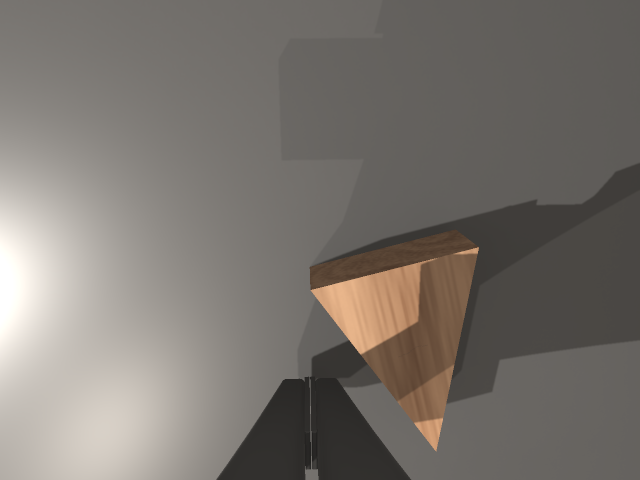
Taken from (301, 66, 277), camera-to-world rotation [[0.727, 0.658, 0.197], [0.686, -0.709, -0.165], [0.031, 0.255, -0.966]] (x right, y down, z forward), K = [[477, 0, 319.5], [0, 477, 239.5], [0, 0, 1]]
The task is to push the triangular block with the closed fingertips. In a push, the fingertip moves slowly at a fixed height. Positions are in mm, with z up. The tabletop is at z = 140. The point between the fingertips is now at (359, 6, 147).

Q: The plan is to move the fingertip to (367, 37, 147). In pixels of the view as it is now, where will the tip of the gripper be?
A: (399, 343)

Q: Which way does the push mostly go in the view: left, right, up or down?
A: right

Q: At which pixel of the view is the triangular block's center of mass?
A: (402, 319)

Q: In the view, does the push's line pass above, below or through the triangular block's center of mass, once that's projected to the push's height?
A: Below it

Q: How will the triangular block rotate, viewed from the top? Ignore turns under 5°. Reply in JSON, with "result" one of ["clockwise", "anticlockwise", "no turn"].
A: {"result": "anticlockwise"}
